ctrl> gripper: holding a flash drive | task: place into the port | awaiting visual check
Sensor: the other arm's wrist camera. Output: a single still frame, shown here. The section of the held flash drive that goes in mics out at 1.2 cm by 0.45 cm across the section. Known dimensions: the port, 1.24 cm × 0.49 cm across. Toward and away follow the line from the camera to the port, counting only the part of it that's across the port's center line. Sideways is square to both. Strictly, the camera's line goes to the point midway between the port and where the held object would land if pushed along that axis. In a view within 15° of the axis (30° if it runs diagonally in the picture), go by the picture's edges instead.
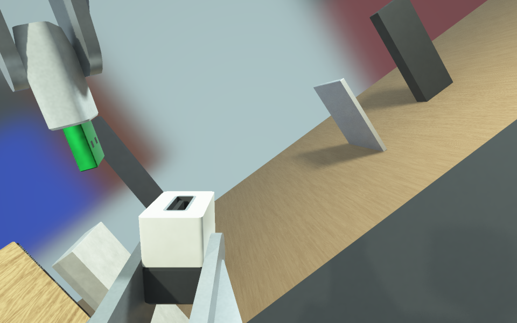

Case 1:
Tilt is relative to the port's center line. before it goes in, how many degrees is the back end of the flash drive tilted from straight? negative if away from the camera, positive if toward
+4°

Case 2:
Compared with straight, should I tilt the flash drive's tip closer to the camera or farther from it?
Closer to the camera.

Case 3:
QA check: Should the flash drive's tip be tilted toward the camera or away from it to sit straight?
The tip should be tilted 4° toward the camera.

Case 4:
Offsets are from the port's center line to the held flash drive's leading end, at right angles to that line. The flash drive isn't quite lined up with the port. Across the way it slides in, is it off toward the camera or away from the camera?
away

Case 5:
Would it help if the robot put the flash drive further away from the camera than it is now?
No

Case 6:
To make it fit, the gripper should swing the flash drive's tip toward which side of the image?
Left

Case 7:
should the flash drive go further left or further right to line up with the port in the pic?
further right

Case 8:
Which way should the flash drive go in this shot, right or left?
It should go right.
